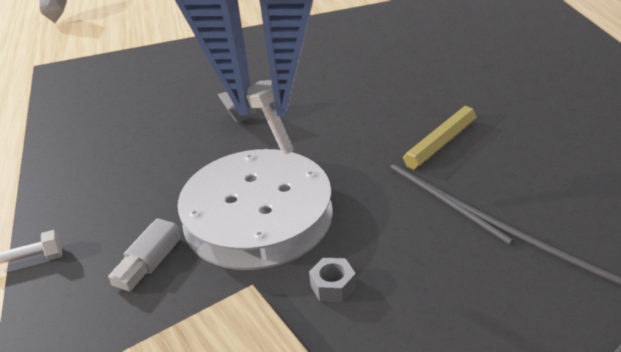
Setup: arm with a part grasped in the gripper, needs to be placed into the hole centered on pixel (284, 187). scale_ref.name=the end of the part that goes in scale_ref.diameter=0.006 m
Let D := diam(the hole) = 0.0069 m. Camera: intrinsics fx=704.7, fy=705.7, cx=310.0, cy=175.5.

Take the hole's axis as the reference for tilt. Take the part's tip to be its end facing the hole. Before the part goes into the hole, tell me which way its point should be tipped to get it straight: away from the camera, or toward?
Away
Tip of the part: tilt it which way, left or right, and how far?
15° to the left
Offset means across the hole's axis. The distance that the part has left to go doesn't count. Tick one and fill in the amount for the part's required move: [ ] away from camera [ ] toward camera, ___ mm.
Away from camera, 15.6 mm
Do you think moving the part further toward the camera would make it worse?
Yes
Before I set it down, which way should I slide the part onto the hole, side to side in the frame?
Left
